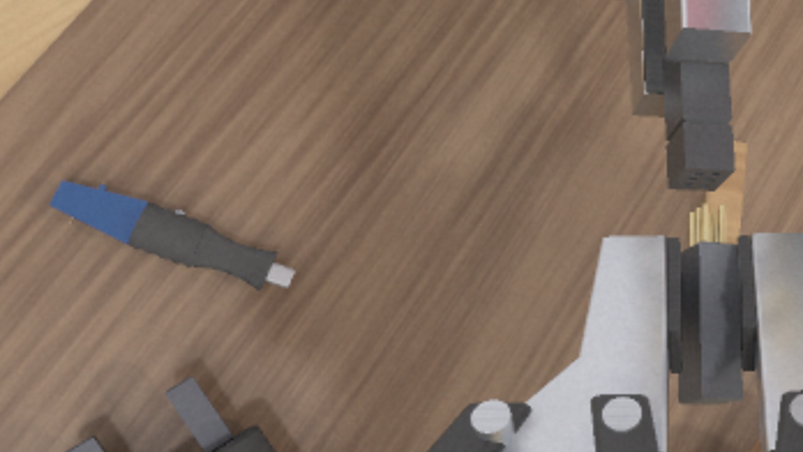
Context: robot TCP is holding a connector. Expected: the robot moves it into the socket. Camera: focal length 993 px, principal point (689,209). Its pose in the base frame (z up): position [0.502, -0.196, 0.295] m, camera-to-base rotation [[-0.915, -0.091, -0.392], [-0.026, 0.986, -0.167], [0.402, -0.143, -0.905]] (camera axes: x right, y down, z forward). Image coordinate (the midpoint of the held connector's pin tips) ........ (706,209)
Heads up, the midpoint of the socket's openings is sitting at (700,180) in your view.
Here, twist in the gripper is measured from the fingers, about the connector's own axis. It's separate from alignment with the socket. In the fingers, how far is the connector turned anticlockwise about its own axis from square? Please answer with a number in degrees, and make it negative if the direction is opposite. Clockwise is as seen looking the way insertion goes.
-23
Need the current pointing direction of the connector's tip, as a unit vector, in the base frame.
[0.00, -1.00, -0.10]
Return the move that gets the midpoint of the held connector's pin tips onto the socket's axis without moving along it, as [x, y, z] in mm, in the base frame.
[1.5, -0.2, 1.7]
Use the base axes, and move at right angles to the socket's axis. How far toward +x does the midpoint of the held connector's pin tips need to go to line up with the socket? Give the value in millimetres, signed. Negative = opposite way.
1.5
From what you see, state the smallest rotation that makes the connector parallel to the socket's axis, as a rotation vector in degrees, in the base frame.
[2, 0, 1]
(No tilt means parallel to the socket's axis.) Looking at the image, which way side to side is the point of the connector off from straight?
Right
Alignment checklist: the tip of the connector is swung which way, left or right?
right
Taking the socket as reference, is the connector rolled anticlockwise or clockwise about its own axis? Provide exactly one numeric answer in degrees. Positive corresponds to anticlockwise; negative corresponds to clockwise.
-6
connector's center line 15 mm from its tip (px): (708,311)
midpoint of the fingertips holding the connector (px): (709,258)
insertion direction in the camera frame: [-0.05, -0.96, 0.28]
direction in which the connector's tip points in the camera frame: [-0.01, -0.97, 0.26]
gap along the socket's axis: 3.8 mm
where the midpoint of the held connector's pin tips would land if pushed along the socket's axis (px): (705,184)
